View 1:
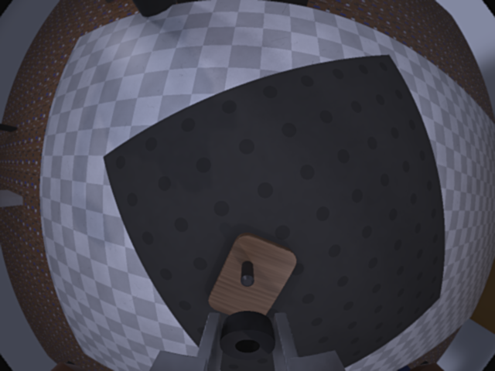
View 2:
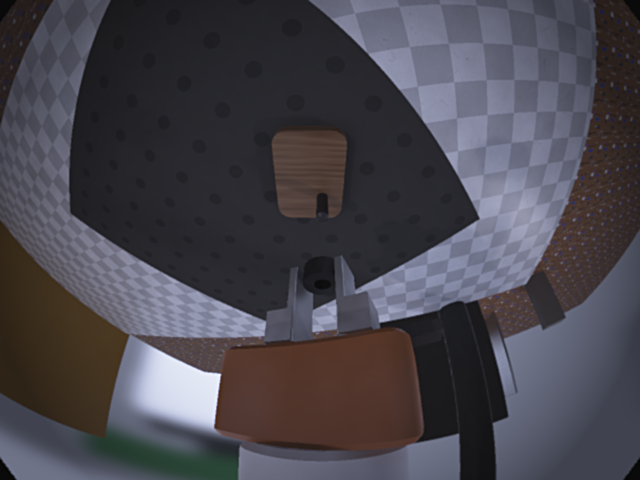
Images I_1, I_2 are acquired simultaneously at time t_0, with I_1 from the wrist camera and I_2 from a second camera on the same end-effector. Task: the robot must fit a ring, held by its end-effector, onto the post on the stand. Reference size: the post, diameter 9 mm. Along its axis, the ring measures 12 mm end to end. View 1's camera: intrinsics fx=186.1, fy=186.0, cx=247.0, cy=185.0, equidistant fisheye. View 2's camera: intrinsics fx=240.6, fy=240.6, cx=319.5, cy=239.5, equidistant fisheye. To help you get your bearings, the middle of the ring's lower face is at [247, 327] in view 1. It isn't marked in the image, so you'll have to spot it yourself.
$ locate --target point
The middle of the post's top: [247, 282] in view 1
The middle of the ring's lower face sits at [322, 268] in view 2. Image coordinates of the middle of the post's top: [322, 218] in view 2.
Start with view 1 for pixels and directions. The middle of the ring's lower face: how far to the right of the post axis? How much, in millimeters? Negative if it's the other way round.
0.1
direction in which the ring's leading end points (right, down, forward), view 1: [0.00, -0.05, 1.00]
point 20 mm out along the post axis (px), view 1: [247, 300]
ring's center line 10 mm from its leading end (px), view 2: [322, 282]
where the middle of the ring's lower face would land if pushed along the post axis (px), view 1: [247, 281]
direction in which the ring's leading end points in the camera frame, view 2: [0.02, -0.70, 0.72]
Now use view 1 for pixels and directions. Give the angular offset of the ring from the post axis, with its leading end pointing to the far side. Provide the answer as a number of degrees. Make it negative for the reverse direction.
-2
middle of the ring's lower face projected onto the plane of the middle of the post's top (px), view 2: [322, 219]
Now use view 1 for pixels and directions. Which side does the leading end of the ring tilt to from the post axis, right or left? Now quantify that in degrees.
0°
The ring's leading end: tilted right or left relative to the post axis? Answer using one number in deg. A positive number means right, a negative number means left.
0
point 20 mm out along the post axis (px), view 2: [322, 239]
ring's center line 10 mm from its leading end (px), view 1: [247, 343]
